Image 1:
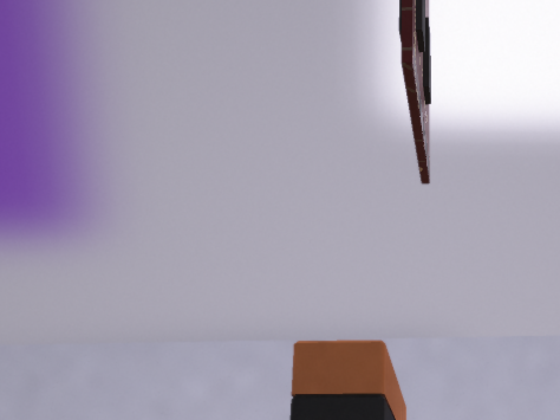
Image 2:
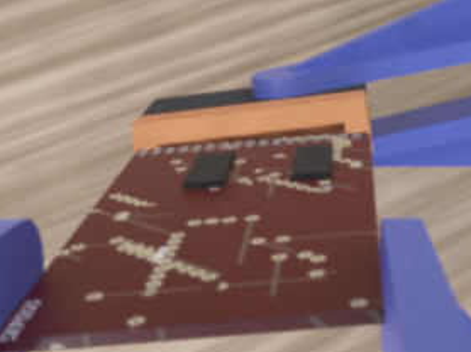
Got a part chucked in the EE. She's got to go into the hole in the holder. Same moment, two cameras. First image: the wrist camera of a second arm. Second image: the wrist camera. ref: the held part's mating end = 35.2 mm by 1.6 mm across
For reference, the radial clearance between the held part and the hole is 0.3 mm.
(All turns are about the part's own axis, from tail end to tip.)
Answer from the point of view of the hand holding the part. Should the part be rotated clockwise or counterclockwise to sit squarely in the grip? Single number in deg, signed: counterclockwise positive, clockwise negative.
-5
